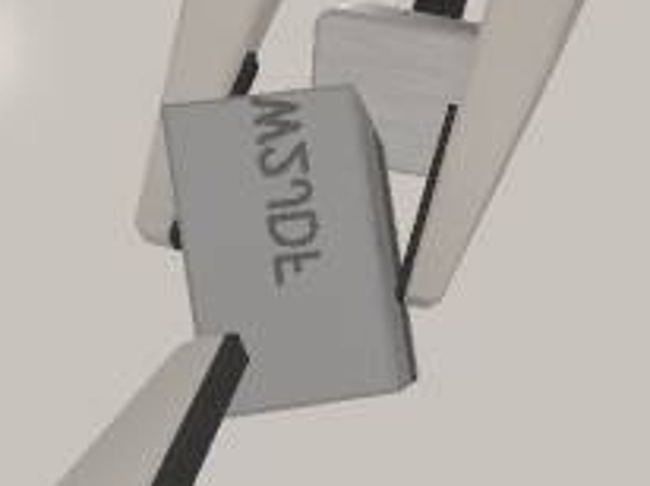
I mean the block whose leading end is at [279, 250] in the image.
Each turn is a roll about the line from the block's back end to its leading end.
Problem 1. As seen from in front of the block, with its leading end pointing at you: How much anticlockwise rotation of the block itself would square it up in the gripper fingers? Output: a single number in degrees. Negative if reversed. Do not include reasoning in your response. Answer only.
-22
